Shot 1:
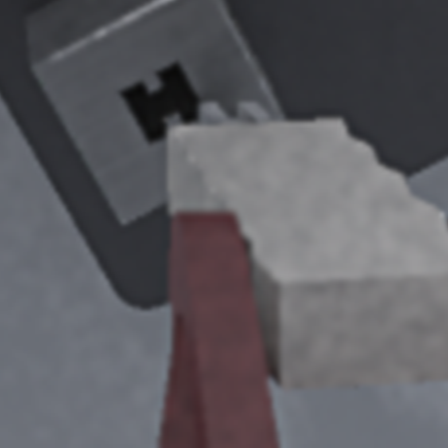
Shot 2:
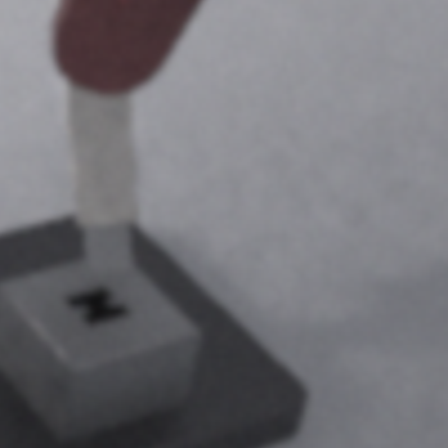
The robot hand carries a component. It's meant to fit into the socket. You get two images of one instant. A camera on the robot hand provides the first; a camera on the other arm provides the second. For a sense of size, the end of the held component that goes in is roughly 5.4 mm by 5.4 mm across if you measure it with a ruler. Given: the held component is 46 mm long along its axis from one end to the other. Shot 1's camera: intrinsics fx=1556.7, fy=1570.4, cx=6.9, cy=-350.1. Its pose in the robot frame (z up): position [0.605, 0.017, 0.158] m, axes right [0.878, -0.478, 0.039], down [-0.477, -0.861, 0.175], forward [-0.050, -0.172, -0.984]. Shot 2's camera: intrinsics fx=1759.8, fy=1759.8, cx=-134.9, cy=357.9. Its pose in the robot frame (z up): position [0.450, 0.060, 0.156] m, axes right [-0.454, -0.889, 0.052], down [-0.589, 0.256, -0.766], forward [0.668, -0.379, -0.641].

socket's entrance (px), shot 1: (164, 103)
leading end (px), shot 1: (227, 130)
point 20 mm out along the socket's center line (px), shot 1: (197, 214)
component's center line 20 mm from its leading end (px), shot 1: (283, 200)
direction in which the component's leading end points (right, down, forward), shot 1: [-0.09, 0.02, 1.00]
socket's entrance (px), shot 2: (97, 305)
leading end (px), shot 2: (108, 263)
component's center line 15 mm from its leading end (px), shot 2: (101, 162)
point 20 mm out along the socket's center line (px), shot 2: (120, 175)
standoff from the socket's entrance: 3 mm
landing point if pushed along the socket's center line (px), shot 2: (106, 279)
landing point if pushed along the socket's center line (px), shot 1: (222, 117)
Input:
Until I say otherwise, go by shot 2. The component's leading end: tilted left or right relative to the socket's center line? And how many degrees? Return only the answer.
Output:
12° right
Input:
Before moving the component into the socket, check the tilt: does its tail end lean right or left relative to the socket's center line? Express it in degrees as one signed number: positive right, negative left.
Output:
-12
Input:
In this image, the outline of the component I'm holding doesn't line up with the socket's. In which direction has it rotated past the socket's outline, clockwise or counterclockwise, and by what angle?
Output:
Clockwise, 28°.
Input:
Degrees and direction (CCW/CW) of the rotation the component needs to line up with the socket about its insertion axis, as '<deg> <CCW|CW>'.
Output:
28 CCW
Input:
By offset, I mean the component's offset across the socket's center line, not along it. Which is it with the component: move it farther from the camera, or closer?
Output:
Move it closer to the camera, 6 mm.
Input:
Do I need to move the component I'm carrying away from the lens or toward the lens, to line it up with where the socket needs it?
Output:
I need to move it toward the lens.
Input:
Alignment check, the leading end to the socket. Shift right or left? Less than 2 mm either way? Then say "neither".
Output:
neither
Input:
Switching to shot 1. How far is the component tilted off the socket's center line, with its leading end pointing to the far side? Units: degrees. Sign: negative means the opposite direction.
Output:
10
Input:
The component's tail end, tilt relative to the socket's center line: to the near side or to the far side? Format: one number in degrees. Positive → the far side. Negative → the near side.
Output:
-10
